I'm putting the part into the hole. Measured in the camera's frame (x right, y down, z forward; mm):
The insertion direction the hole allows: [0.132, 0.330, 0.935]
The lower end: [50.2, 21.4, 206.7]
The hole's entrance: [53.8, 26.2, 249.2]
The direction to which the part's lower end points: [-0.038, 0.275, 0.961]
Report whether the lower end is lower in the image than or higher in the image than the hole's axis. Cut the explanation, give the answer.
Lower
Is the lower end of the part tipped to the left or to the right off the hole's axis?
Left
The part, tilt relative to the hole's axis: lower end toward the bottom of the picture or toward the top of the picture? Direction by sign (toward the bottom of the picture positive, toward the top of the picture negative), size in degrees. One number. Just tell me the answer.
-3.5
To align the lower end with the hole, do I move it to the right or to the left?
Left
